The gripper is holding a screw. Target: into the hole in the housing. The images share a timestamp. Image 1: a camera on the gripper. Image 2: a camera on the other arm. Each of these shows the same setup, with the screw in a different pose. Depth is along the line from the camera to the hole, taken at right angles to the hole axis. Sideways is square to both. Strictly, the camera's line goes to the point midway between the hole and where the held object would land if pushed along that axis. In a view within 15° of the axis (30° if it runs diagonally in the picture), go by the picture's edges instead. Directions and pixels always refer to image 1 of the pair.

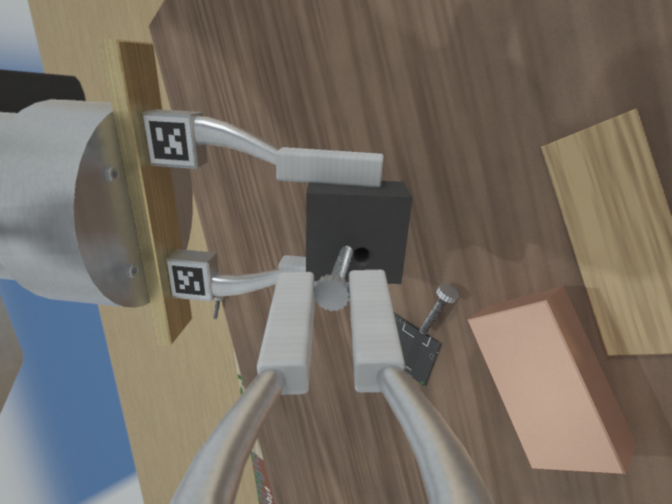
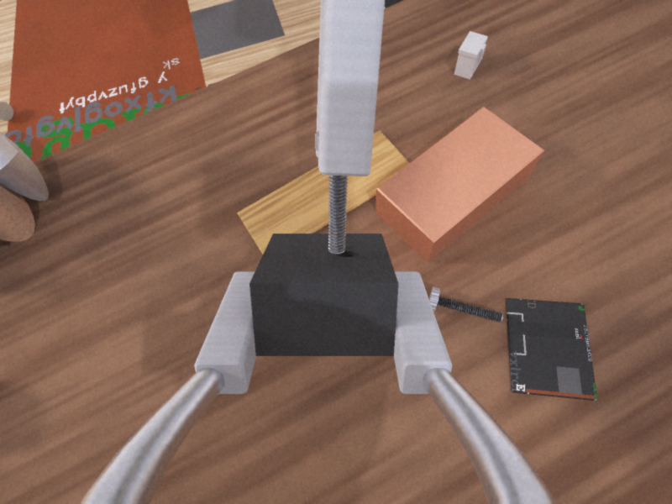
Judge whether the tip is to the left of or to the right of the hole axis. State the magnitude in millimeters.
Left, 5 mm

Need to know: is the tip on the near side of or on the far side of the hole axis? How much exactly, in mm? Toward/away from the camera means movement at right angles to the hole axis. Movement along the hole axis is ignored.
Near side, 3 mm

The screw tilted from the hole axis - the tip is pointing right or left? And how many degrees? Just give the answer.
Right, 10°
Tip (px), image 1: (346, 251)
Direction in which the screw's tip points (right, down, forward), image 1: [0.17, -0.44, 0.88]

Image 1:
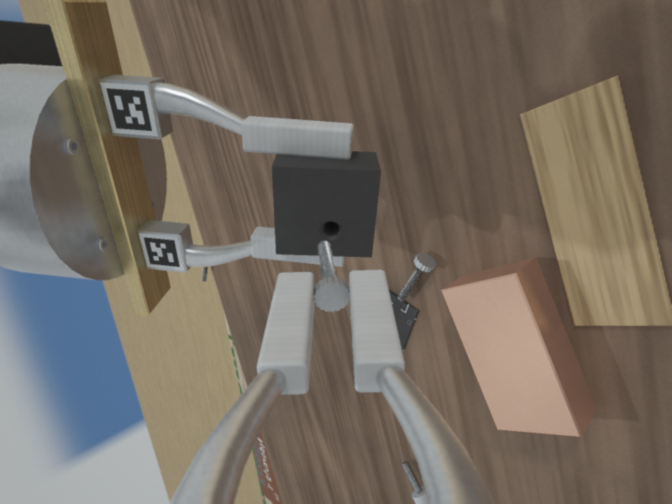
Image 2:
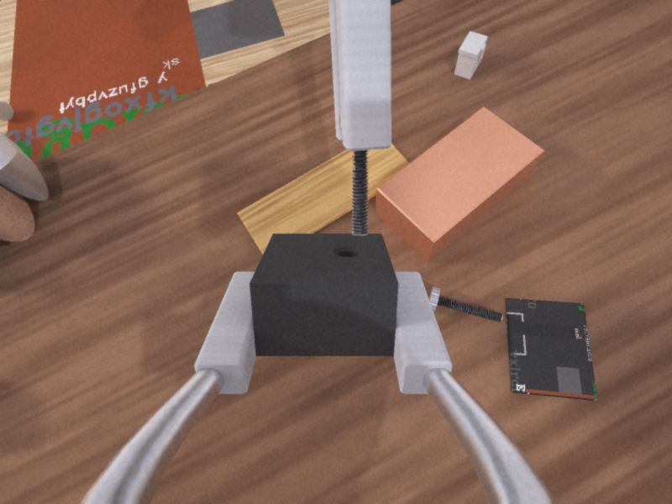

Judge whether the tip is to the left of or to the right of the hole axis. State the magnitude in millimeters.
Left, 2 mm

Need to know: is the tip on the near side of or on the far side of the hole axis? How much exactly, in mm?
Far side, 3 mm

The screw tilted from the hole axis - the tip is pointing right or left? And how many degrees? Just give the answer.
Left, 6°
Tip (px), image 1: (324, 245)
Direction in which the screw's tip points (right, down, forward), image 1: [-0.10, -0.53, 0.84]

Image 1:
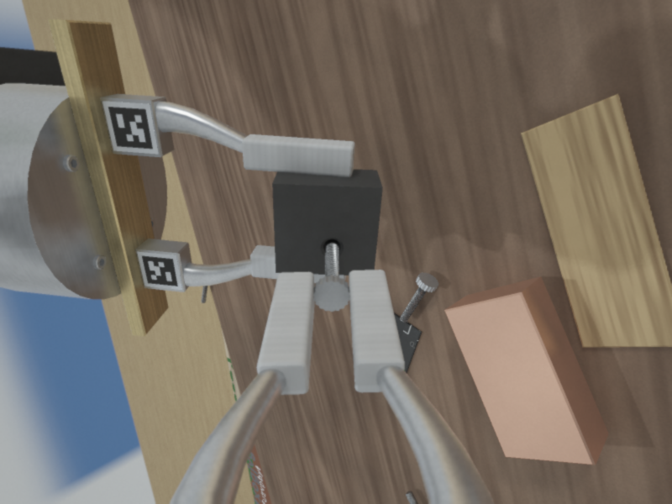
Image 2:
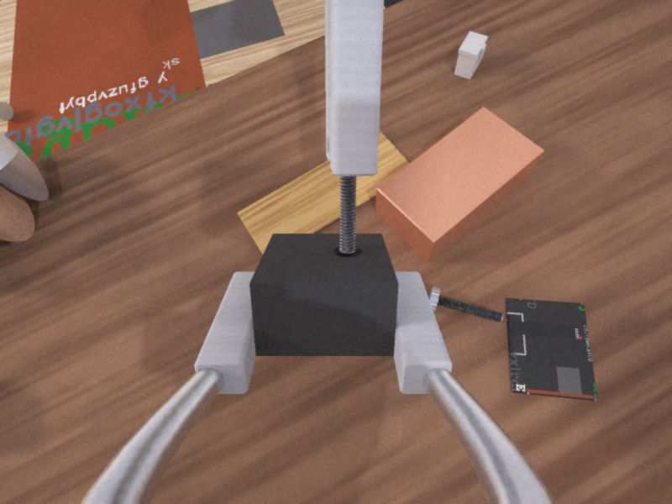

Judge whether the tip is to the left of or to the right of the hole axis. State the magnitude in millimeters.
0 mm

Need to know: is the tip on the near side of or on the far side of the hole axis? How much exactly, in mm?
0 mm

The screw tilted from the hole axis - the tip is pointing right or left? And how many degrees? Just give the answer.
0°
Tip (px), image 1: (332, 248)
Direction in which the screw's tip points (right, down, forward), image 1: [-0.01, -0.49, 0.87]

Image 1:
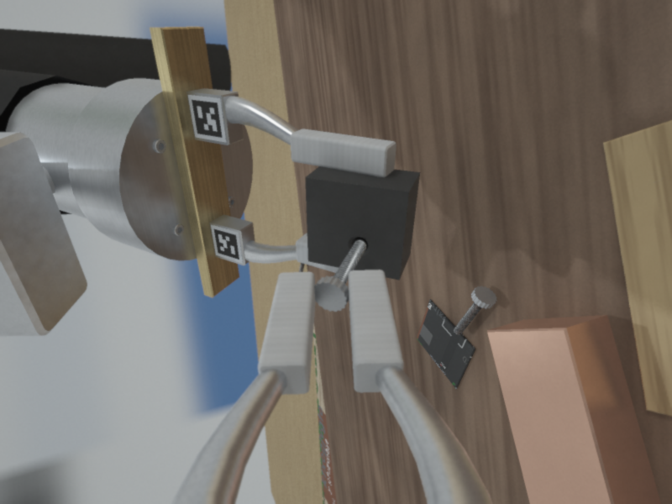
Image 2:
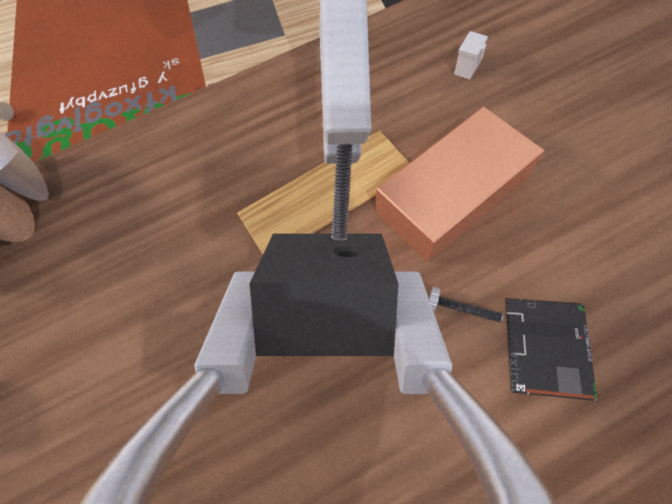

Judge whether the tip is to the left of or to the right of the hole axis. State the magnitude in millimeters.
0 mm

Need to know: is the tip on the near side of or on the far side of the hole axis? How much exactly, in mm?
Near side, 2 mm
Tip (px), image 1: (360, 245)
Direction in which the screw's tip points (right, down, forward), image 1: [0.35, -0.53, 0.77]

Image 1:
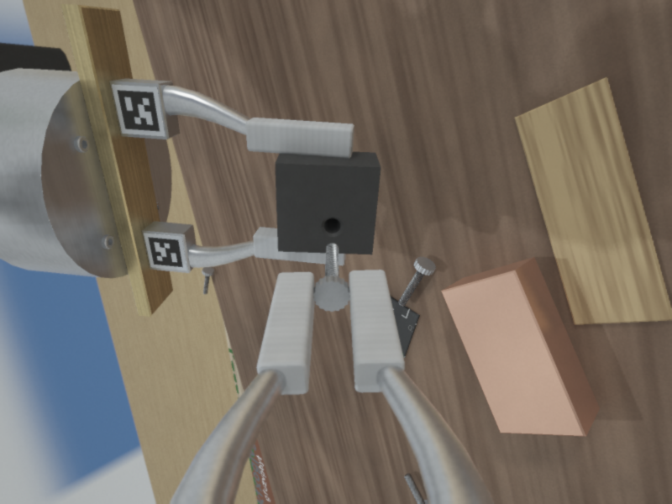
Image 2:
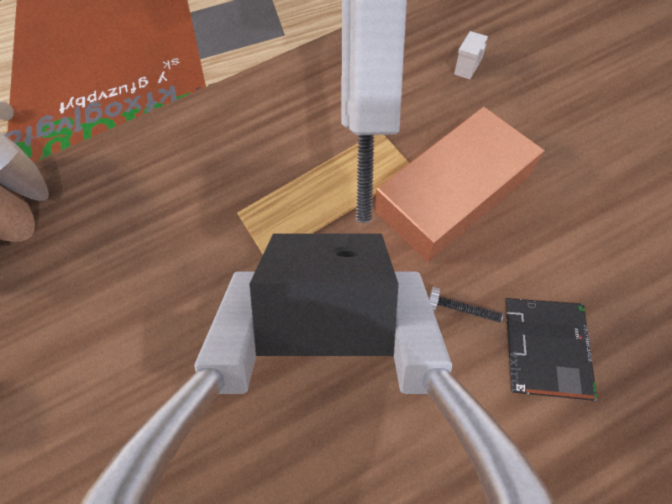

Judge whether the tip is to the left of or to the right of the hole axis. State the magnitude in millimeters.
0 mm

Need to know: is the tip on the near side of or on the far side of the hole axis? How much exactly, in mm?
Far side, 4 mm

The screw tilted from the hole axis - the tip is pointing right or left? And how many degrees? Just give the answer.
0°
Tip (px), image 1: (332, 248)
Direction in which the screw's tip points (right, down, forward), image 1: [-0.01, -0.49, 0.87]
